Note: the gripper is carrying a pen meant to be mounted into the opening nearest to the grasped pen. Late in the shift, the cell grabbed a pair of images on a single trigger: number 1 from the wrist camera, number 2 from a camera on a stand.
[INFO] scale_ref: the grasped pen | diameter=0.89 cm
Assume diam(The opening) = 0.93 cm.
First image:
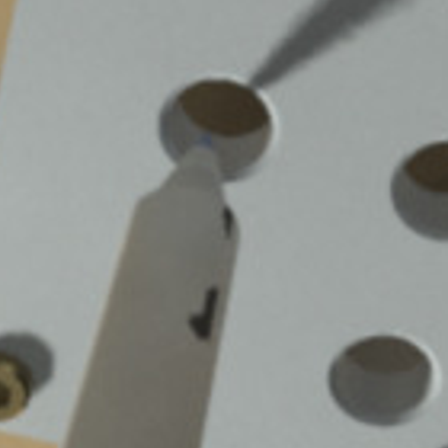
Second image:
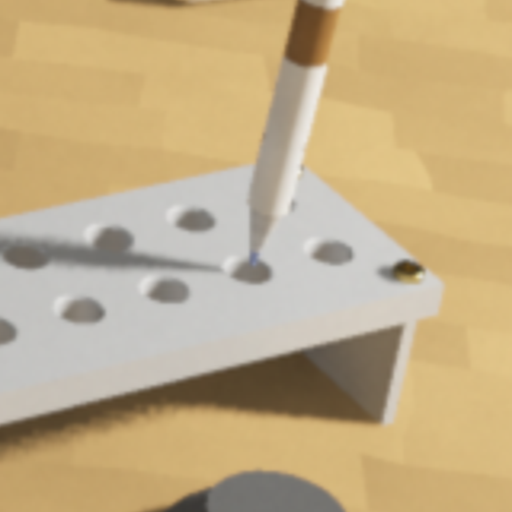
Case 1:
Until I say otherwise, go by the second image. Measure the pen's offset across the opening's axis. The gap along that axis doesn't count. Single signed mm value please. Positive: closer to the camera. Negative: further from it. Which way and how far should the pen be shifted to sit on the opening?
-0.6

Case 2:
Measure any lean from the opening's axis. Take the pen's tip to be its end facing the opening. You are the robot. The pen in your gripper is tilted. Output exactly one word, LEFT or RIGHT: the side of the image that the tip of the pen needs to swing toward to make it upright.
RIGHT

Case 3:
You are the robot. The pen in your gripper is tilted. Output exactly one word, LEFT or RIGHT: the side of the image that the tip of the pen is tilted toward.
LEFT

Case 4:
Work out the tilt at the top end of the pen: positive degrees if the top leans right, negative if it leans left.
+3°

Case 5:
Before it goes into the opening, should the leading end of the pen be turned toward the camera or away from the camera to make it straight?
away
